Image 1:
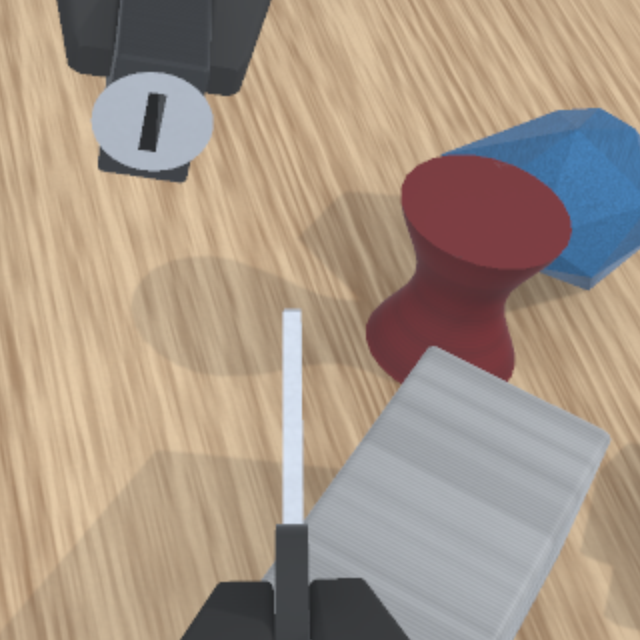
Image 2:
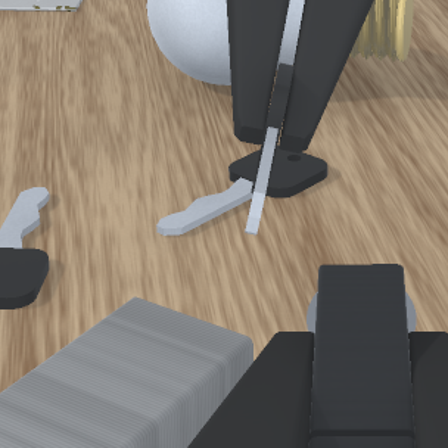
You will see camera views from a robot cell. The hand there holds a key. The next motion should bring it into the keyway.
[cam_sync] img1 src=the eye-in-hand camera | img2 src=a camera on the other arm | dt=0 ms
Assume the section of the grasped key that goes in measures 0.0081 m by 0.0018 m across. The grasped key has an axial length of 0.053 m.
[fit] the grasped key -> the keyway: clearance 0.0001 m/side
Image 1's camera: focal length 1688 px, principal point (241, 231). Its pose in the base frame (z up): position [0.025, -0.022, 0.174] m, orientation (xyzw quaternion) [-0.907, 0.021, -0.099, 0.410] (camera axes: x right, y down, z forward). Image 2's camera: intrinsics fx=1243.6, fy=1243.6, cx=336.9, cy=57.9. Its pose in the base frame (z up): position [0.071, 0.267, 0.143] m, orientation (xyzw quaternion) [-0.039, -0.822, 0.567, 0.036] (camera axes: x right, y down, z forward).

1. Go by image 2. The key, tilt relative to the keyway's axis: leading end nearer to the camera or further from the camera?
nearer

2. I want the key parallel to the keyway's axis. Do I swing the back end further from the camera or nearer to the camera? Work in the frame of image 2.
nearer

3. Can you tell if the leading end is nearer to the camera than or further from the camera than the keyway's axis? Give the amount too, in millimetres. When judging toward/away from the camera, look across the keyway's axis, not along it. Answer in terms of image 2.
3.2 mm further

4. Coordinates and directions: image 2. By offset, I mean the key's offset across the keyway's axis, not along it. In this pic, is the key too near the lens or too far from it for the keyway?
Too far

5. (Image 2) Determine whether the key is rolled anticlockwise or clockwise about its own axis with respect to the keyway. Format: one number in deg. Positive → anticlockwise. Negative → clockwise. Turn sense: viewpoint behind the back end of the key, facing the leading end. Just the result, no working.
13

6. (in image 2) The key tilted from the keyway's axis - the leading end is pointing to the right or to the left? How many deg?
1 degree left

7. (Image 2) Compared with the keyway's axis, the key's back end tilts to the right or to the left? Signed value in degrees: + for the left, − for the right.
-1
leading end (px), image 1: (292, 317)
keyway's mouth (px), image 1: (152, 122)
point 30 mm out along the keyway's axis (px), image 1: (141, 296)
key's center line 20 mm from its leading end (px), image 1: (293, 470)
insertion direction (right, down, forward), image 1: [0.00, -0.64, 0.77]
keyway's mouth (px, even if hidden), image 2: (361, 320)
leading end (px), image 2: (252, 225)
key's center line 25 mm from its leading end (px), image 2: (265, 163)
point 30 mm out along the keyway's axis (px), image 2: (360, 207)
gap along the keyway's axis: 28.0 mm
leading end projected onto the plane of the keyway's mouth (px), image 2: (235, 332)
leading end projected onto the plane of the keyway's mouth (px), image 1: (286, 155)
